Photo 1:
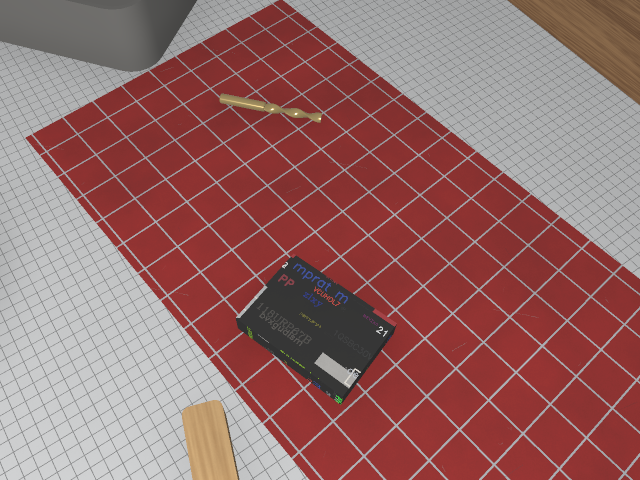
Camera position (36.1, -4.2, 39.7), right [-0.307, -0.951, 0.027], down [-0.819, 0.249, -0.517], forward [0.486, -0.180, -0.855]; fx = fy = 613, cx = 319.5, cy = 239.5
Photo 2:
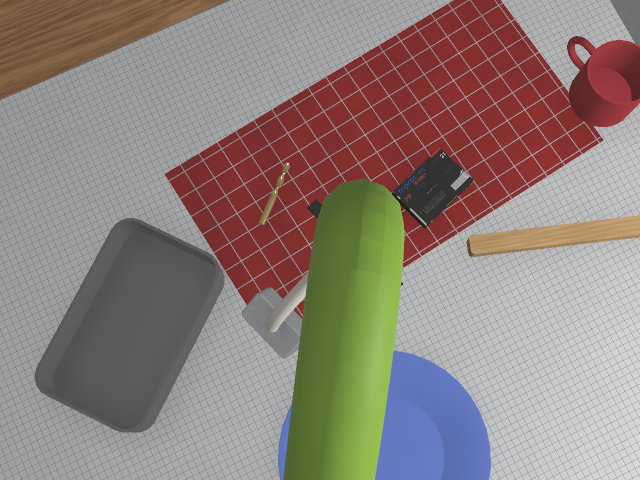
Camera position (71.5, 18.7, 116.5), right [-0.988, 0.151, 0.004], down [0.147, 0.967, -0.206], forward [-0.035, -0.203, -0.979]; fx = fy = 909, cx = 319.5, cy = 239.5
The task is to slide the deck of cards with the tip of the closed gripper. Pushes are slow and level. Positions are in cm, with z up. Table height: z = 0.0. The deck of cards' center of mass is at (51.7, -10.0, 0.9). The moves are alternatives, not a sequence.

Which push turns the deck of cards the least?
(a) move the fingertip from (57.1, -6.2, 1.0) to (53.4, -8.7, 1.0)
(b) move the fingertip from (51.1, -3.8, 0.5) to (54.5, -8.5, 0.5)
(a)

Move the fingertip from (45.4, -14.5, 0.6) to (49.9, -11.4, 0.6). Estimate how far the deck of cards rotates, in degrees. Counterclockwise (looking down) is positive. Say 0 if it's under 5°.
0
